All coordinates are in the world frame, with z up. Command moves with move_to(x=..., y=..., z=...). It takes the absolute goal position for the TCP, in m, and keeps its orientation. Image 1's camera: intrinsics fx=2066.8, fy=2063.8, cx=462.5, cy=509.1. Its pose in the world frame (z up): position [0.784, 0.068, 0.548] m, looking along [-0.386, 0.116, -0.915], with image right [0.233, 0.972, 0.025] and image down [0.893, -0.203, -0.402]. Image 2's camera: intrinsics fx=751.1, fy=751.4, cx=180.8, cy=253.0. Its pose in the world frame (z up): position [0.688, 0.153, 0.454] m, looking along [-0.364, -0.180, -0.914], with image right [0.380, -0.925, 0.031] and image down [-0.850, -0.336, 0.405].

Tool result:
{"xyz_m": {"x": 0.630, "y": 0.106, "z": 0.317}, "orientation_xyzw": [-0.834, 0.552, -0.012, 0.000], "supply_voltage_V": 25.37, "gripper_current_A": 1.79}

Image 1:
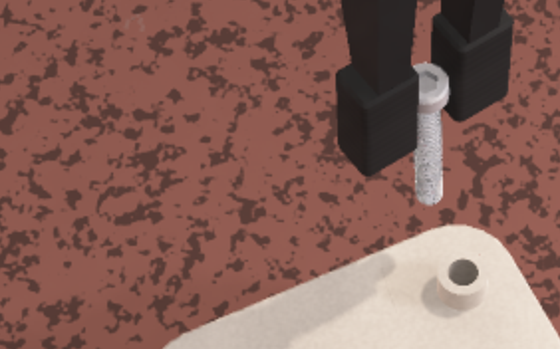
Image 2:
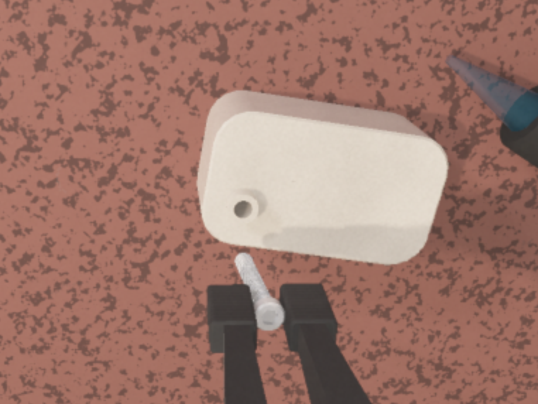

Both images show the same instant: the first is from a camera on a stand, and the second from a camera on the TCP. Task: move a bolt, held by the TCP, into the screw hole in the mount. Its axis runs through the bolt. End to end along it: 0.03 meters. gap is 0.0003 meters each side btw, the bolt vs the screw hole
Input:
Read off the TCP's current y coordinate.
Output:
0.106 m

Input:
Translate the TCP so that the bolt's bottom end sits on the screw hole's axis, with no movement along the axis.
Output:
move_to(x=0.639, y=0.109, z=0.317)

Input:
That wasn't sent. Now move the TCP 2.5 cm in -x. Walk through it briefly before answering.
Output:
Now at {"x": 0.630, "y": 0.106, "z": 0.317}
Move by {"x": -0.025, "y": 0.000, "z": 0.000}
x: 0.630 - 0.025 = 0.605
y: 0.106 + 0.000 = 0.106
z: 0.317 + 0.000 = 0.317
Answer: move_to(x=0.605, y=0.106, z=0.317)
